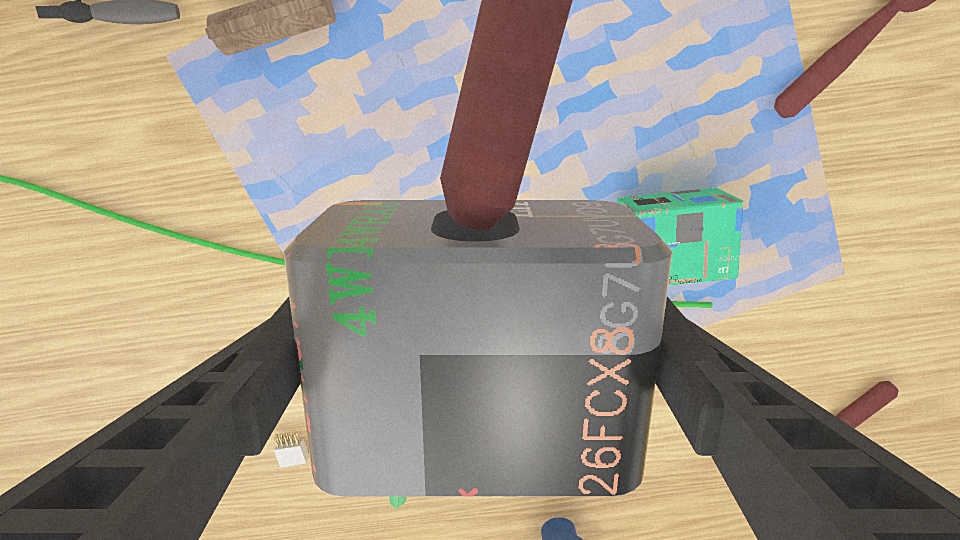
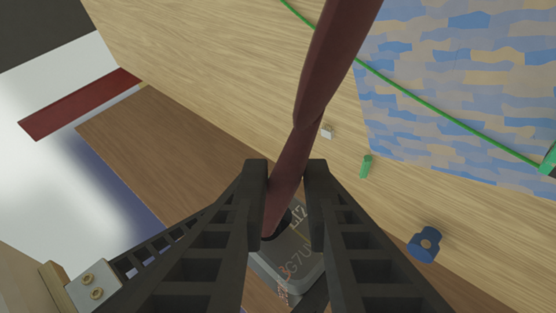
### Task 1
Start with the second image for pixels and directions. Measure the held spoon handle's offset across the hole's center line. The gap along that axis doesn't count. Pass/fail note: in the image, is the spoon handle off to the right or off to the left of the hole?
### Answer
Off to the left
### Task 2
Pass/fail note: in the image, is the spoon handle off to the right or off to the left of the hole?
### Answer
Off to the left
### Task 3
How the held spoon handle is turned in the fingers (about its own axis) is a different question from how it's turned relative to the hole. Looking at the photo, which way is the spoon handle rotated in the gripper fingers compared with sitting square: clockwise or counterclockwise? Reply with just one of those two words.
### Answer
clockwise
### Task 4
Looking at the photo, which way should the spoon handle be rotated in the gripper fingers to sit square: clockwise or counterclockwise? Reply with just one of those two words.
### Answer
counterclockwise
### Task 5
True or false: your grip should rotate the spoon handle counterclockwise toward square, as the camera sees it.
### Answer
True
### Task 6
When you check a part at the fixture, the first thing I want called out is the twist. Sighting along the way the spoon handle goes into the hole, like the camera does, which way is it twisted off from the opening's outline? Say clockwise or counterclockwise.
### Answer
counterclockwise
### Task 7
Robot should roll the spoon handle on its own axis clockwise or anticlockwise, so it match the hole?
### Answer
clockwise
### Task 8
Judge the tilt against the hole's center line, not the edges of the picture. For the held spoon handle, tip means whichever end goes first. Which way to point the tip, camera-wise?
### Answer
Toward the camera.
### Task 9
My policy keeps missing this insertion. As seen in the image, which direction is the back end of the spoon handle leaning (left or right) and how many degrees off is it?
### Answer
Right, 10 degrees
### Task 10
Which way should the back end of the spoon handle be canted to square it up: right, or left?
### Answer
It should be canted left.
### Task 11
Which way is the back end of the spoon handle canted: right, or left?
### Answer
It's canted right.
